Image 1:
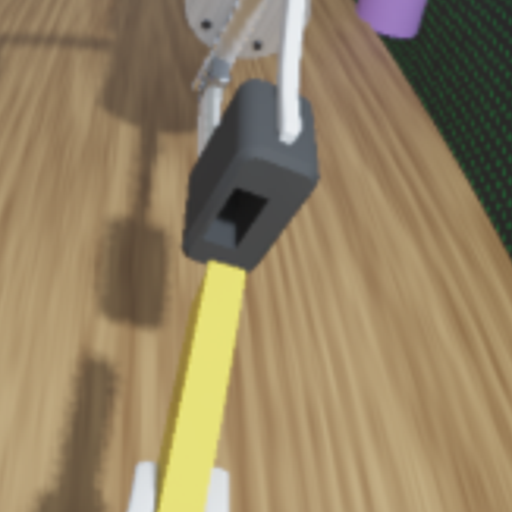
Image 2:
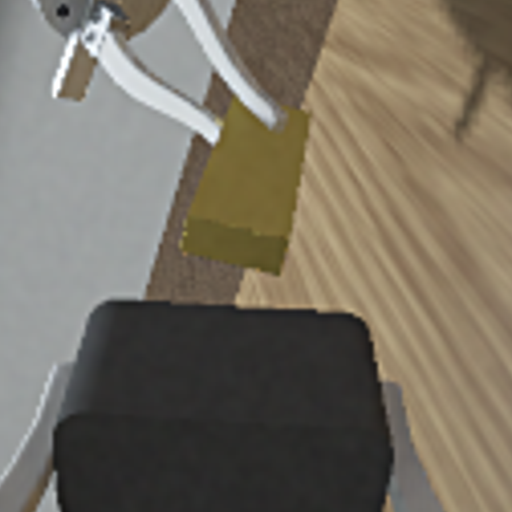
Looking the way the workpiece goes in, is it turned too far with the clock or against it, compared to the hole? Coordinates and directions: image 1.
Against it
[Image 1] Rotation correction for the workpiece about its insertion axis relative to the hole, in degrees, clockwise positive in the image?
+9
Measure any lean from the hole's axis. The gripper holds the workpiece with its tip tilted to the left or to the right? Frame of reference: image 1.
The tip is tilted to the right.
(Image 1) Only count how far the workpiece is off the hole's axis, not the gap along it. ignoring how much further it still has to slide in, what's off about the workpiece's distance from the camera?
it's too close
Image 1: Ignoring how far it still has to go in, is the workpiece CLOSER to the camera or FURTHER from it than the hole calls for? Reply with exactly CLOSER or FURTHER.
CLOSER
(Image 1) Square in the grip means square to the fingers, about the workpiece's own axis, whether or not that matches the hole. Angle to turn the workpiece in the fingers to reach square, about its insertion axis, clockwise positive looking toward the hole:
-11°
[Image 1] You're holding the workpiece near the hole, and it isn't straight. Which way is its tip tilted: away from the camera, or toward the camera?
toward
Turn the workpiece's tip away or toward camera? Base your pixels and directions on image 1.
away
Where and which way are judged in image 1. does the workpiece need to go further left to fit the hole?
no
